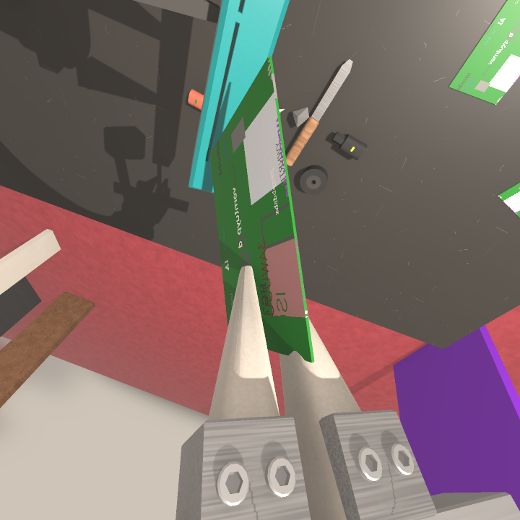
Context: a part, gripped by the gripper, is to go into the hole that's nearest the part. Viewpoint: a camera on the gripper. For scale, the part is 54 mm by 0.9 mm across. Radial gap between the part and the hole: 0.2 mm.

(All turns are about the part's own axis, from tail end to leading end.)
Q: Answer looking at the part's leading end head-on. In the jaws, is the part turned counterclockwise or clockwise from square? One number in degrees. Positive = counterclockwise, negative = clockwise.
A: 8.6
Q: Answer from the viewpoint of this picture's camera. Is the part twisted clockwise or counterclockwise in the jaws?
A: Clockwise
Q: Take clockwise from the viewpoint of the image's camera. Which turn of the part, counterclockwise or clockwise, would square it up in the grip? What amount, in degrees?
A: Counterclockwise, 8.6 degrees
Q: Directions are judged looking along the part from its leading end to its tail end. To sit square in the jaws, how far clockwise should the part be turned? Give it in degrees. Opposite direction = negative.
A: 8.6
